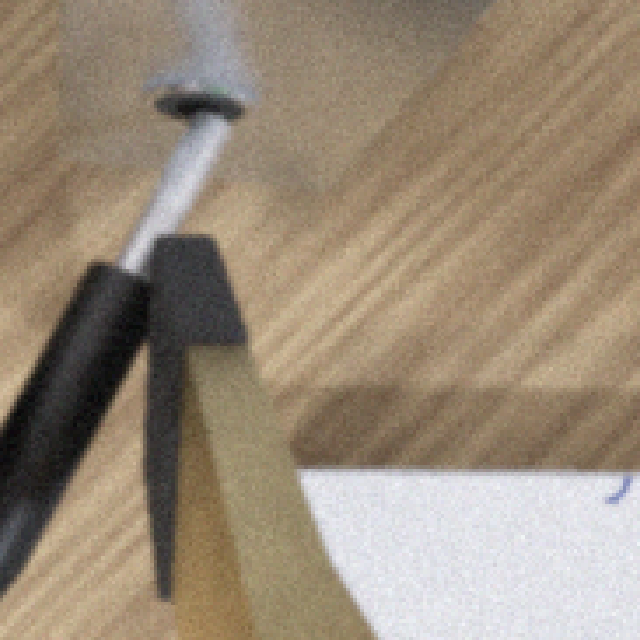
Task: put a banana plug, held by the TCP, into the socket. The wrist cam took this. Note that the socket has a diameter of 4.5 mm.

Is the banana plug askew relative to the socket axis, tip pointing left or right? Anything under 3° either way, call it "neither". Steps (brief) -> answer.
Tip at [215, 119]
30 mm back along its center line: [66, 396]
If it were straight, that would be at [180, 434]
The difference has a component of 115.8 px left
At about 10.98 px/mm, that's 115.8 / 10.98 = 10.5 mm
Its tail end leans asin(10.5 / 30) = 20° that way, so its tip points right
=> Right

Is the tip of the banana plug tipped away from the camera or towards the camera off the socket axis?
Away
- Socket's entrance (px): [198, 108]
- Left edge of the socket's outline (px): [175, 106]

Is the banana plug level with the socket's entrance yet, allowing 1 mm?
Yes
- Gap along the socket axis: 0.7 mm
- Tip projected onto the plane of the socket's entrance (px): [216, 112]
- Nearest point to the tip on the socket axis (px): [198, 115]
